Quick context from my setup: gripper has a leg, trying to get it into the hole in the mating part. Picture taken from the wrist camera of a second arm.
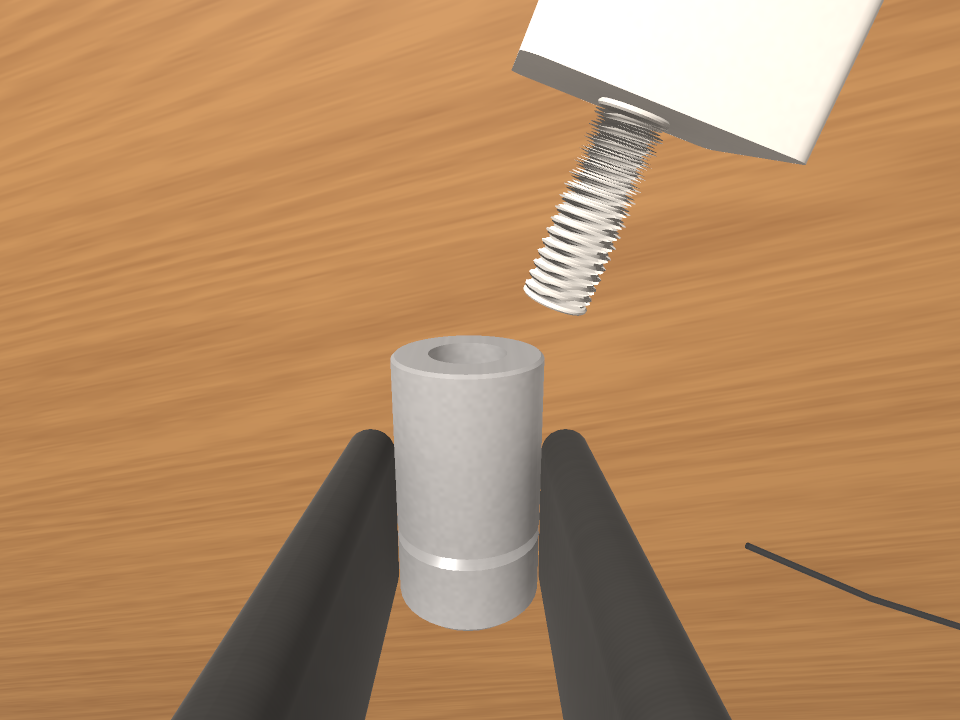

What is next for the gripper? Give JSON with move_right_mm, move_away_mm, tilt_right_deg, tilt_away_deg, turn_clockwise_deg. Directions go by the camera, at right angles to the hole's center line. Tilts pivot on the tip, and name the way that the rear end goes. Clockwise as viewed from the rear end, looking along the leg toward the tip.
{"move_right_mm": -10.1, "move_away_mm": 1.0, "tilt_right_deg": -20, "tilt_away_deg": 6, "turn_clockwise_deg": 0}
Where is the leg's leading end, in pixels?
(553, 301)
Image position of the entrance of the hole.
(467, 352)
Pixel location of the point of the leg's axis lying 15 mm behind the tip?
(608, 172)
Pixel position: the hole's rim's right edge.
(507, 353)
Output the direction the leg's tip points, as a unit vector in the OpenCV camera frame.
[-0.34, 0.86, 0.38]
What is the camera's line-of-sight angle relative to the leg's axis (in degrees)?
76
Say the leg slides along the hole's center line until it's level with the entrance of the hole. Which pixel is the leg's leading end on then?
(551, 356)
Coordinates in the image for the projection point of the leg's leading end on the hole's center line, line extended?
(467, 299)
